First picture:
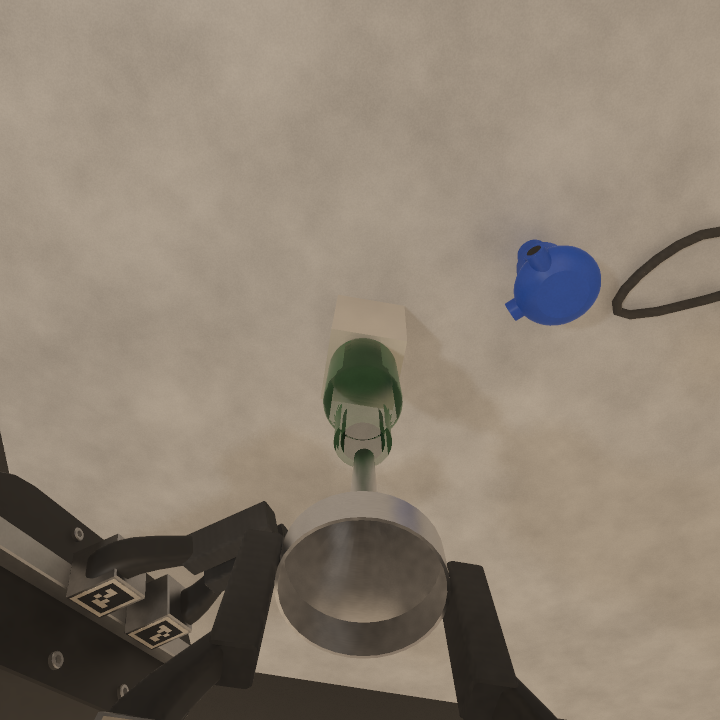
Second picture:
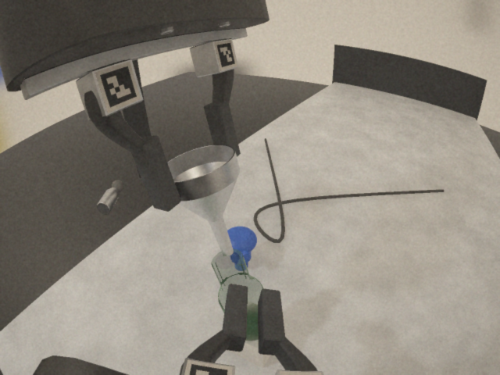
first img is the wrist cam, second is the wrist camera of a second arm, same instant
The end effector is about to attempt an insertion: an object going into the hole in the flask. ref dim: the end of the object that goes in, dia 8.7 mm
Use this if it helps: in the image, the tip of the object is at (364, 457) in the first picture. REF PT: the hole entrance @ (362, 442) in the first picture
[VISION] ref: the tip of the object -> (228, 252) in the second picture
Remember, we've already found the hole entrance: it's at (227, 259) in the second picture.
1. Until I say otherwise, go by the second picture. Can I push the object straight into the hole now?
Yes. It's lined up and straight, so guide it straight in.
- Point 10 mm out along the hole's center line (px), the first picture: (362, 456)
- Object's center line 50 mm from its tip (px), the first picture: (362, 557)
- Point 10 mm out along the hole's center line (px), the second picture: (222, 248)
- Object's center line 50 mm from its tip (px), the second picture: (202, 181)
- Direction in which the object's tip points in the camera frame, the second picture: [0.22, 0.85, 0.49]
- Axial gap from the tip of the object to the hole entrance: 6.5 mm
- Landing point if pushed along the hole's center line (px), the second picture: (230, 259)
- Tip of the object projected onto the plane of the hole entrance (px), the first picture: (364, 448)
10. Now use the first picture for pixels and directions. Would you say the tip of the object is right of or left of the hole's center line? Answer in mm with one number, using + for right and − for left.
+0.5
